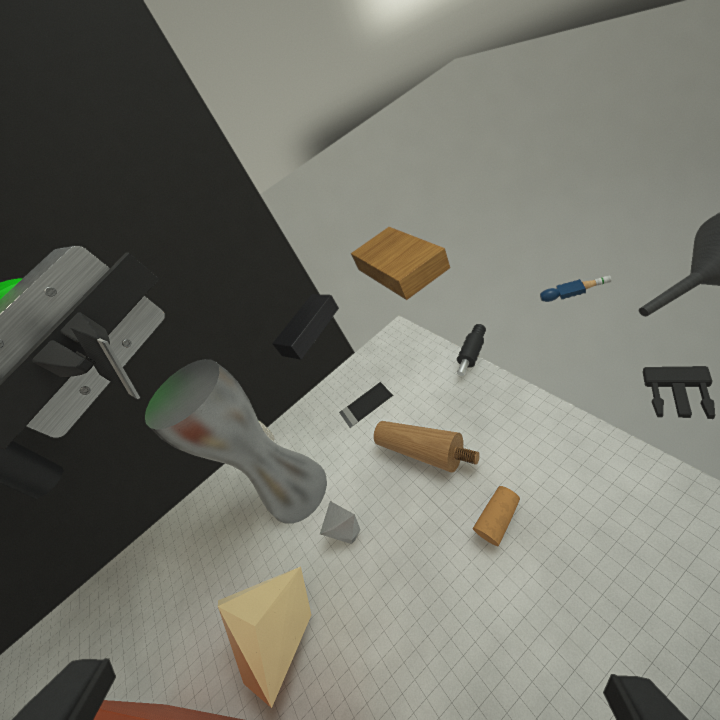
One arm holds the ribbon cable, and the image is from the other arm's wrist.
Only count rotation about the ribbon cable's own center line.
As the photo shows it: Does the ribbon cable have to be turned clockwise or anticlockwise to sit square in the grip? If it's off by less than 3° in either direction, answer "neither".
anticlockwise

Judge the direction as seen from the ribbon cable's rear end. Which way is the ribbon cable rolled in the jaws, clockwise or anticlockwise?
anticlockwise

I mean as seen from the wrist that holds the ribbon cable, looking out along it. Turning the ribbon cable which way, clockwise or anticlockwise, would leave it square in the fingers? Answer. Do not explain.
clockwise
